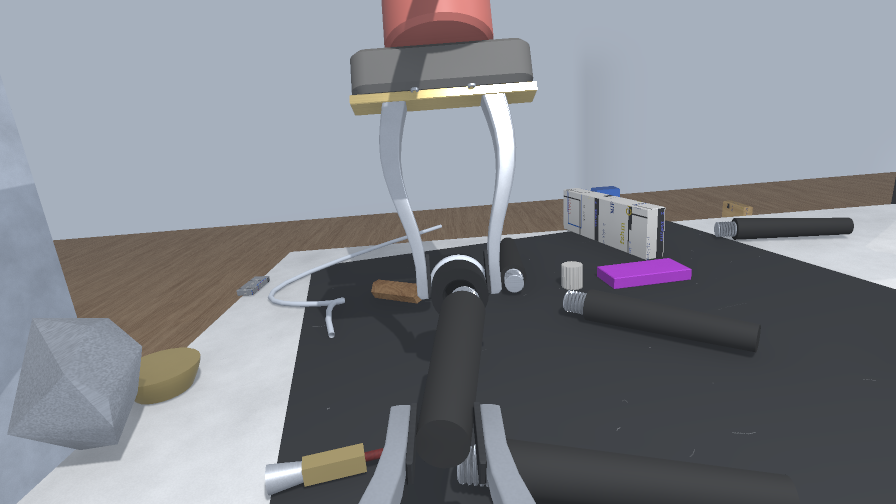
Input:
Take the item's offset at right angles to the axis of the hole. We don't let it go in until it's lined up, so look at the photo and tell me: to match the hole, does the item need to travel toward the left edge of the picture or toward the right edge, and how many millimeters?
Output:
Toward the left edge, 2 mm
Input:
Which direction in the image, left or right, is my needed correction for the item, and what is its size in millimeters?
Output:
Left, 2 mm
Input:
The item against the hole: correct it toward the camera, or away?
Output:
away
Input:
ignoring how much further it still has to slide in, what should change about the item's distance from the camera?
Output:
make it farther
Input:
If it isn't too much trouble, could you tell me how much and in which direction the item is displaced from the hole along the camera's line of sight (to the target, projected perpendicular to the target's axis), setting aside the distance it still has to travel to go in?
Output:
2 mm toward the camera
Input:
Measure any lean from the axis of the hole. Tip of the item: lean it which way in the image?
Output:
Left
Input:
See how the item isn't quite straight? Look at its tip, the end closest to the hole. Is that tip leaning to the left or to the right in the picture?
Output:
Right
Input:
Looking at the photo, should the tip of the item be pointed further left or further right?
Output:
It should be pointed further left.
